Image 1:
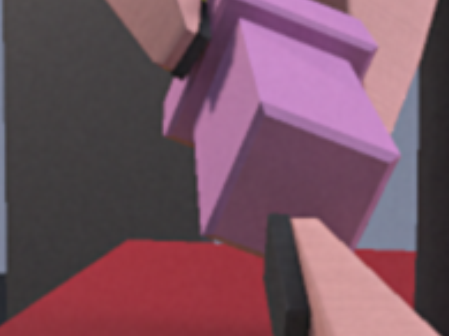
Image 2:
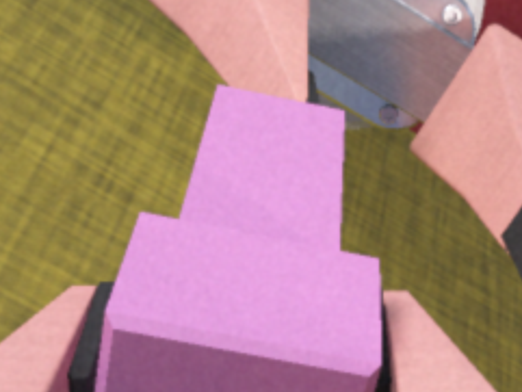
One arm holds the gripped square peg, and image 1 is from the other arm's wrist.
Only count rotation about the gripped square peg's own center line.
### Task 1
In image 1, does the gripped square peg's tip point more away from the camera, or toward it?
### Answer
Toward
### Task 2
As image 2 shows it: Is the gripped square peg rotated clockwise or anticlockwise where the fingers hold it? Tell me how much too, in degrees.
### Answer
10 deg clockwise
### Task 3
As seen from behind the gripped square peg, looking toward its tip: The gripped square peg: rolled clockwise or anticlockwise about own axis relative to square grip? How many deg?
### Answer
10 deg clockwise
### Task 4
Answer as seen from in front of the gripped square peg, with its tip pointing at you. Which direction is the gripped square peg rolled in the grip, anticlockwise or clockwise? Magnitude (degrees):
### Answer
10 deg anticlockwise
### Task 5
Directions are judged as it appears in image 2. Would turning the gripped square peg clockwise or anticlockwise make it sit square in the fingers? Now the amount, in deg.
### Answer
10 deg anticlockwise
